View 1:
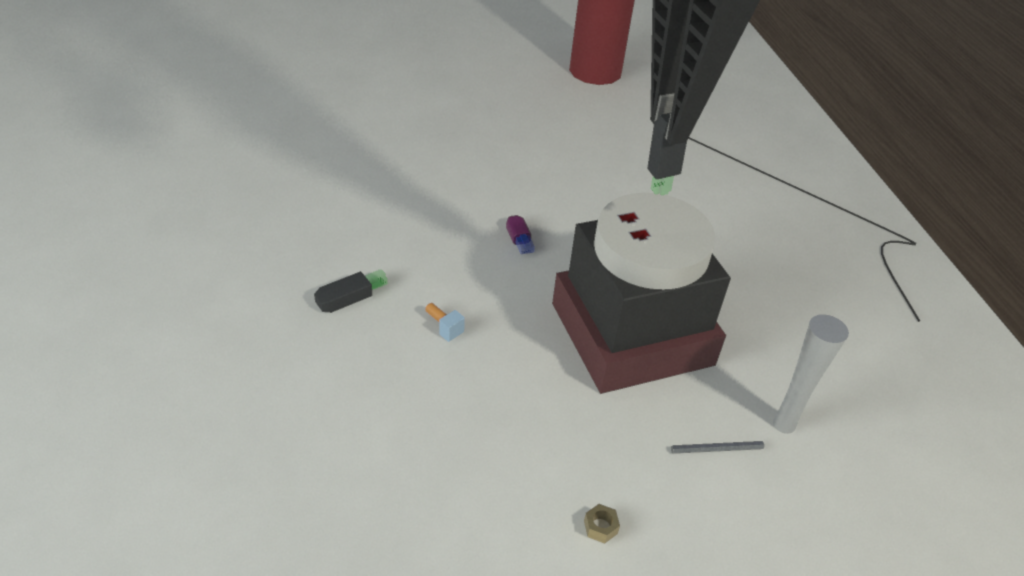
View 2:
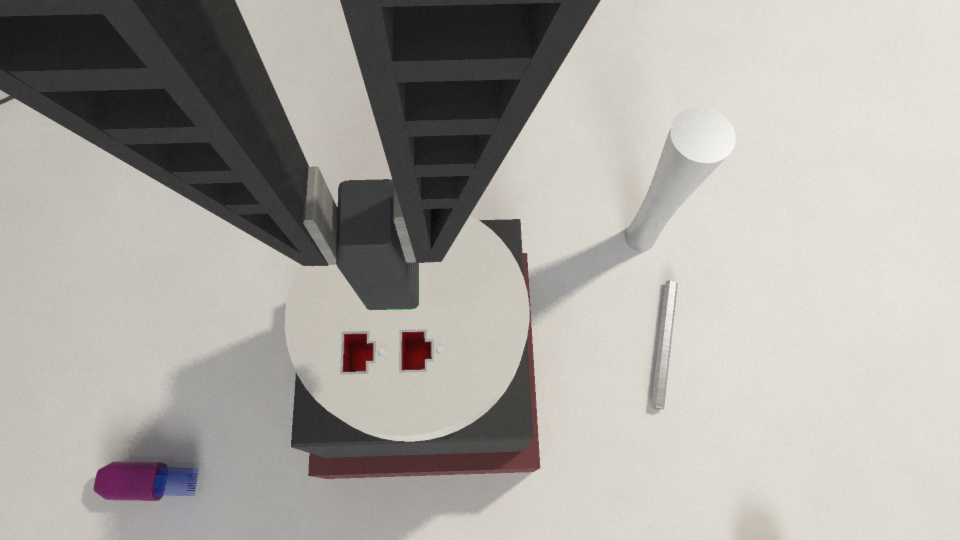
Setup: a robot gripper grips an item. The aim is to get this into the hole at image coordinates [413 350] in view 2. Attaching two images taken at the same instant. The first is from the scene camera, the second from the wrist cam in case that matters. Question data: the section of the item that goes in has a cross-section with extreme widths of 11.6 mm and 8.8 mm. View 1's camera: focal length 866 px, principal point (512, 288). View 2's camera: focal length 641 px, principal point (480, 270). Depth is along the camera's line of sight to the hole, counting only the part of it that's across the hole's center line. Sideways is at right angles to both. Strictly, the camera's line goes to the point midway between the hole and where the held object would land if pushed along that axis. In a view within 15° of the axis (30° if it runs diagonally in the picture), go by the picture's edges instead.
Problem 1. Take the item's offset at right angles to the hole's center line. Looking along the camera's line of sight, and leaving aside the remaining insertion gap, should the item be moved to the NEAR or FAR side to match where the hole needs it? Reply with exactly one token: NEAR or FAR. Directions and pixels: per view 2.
NEAR

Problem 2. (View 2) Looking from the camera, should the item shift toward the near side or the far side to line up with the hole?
Near side

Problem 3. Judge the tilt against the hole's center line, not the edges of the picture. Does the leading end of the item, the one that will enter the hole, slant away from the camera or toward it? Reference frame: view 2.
away
